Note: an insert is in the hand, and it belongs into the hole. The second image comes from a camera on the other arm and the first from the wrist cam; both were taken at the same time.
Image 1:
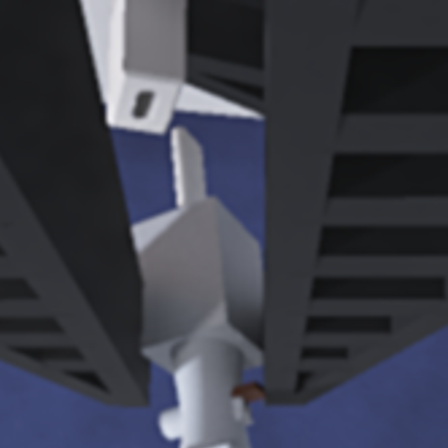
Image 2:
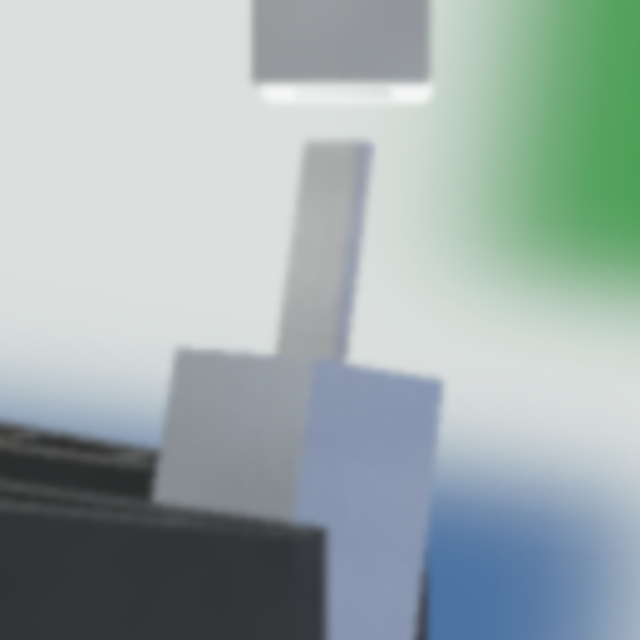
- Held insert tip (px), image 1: (186, 139)
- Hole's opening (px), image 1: (144, 106)
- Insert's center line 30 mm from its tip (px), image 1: (211, 394)
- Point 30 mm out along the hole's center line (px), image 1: (138, 371)
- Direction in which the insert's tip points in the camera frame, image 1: [-0.10, -0.95, 0.30]
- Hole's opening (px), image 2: (343, 93)
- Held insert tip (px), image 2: (339, 142)
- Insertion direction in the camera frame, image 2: [0.00, -0.99, 0.12]
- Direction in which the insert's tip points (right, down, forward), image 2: [0.12, -0.98, 0.19]
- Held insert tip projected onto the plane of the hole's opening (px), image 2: (339, 83)
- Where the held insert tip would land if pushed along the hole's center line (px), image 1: (187, 113)

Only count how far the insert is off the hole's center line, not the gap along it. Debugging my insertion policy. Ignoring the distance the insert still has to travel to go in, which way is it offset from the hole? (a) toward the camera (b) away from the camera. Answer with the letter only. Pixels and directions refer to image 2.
a

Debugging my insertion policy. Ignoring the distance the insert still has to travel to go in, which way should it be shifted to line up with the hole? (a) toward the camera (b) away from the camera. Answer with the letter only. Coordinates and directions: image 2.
b

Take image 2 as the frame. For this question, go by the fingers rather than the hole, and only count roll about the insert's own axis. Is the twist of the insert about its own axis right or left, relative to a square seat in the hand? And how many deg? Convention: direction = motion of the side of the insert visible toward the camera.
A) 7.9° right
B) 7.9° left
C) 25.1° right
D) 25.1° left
D

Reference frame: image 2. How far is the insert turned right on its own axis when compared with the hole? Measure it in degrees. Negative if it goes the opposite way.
-41.5

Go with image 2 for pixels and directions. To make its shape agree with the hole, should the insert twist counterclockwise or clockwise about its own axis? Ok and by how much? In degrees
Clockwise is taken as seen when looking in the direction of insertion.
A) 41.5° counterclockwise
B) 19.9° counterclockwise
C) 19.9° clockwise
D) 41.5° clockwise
D

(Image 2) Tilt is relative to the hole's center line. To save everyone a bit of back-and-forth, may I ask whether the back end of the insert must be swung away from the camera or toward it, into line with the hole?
Away

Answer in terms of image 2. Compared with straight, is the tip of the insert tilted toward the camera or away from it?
The tip is tilted 3.5° away from the camera.

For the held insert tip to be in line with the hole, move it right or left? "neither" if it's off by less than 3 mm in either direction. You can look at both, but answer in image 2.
neither

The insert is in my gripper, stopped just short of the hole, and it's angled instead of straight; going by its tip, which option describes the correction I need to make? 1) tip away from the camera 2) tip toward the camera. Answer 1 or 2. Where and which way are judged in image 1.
2
